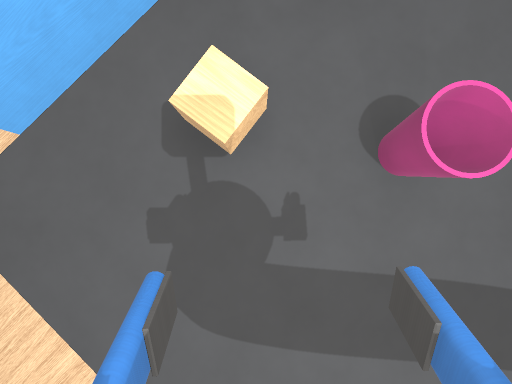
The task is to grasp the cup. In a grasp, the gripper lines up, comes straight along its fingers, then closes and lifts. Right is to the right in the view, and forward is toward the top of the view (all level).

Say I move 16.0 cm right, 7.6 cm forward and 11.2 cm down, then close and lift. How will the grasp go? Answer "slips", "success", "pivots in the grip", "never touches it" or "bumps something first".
bumps something first
